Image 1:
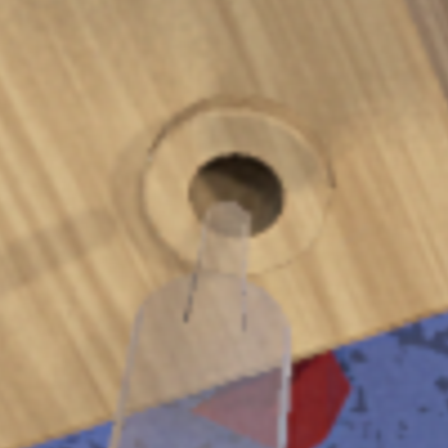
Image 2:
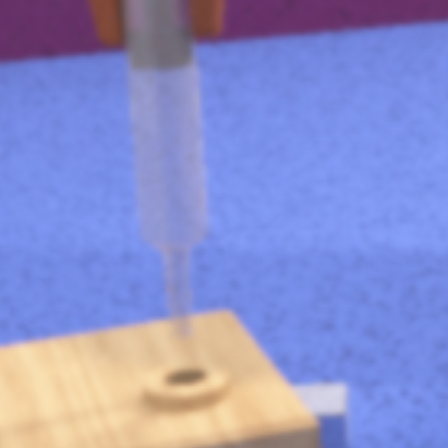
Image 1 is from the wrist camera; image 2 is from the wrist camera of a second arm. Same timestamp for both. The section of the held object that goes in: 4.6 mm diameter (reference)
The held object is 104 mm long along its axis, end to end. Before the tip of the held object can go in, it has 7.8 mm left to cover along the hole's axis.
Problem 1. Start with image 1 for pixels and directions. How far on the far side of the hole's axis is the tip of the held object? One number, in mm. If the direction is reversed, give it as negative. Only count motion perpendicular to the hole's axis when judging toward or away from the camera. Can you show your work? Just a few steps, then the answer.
Image 1: leading end at (227, 221), hole at (236, 196)
Image 2: leading end at (182, 334), hole at (185, 377)
Let g be the gap along the axis, d the offset away from image 1's camera, and s the offset to the right in image 1
s ≈ -0.4 mm
In image 1 it looks 2.2 mm out along the axis: 0.47 g + 0.88 d = 2.2
In image 2 it looks 7.8 mm out along the axis: 0.93 g - 0.34 d - 0.15 s = 7.8
Solving: g = 7.7 mm, d = -1.6 mm
Answer: -1.6
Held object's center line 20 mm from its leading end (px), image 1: (210, 347)
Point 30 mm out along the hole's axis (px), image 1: (200, 383)
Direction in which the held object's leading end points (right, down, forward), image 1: [-0.02, -0.44, 0.90]
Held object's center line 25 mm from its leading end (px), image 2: (172, 202)
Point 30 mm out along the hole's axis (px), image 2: (168, 220)
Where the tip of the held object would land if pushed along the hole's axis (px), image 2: (186, 373)
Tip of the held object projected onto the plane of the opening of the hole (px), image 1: (235, 178)
